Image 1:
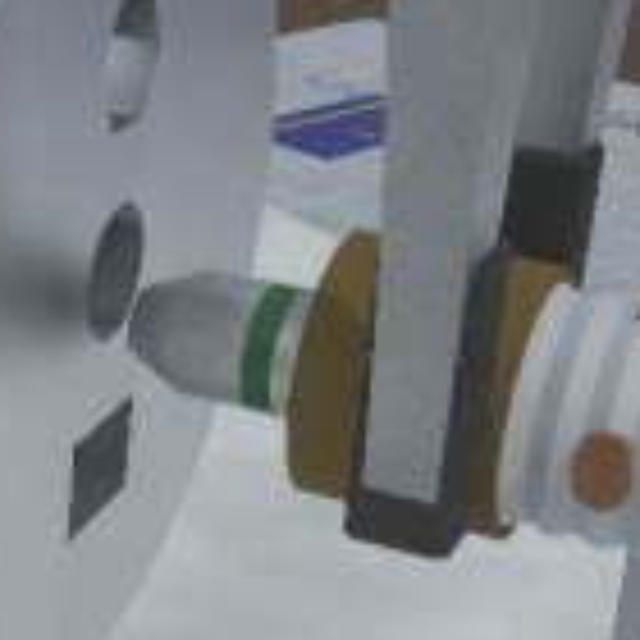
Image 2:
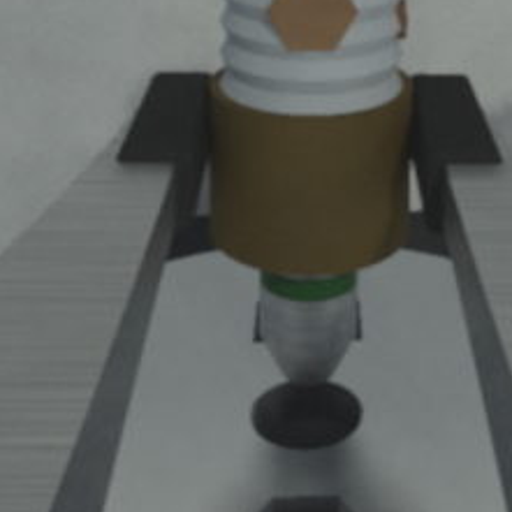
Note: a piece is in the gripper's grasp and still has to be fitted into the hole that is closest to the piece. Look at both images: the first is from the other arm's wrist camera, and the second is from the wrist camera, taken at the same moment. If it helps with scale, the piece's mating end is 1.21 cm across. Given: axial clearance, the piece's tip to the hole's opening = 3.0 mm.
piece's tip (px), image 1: x=141, y=319
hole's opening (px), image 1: x=115, y=272
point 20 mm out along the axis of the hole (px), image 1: x=318, y=314
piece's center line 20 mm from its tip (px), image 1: x=343, y=363
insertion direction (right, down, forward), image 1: [-0.87, -0.22, 0.44]
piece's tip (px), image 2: x=307, y=369
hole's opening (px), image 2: x=306, y=412
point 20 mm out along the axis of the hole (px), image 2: x=304, y=256
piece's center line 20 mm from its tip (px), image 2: x=309, y=217
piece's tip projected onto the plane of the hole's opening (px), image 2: x=308, y=391
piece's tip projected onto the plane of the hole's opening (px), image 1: x=112, y=313
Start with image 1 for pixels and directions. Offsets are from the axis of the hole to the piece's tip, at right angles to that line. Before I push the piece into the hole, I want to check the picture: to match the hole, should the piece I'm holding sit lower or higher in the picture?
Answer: higher
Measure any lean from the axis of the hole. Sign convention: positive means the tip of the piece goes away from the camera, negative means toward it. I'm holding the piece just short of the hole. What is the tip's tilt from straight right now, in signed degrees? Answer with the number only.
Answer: 2
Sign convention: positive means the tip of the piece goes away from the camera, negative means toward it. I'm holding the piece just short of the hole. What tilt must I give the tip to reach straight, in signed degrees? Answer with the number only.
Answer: -2
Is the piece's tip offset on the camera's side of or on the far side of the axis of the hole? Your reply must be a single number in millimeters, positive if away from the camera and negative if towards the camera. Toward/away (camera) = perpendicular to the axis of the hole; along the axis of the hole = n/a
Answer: 1.4
